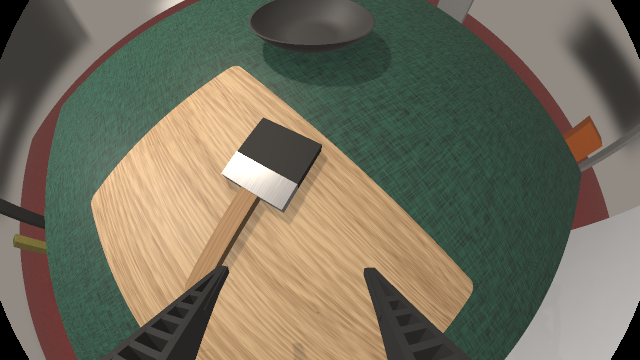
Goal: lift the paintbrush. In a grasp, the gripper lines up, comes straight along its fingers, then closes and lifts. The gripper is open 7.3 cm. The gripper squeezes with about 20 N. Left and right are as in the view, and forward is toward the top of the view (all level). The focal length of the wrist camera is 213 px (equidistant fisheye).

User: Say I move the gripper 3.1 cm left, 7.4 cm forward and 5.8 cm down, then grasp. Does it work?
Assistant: No
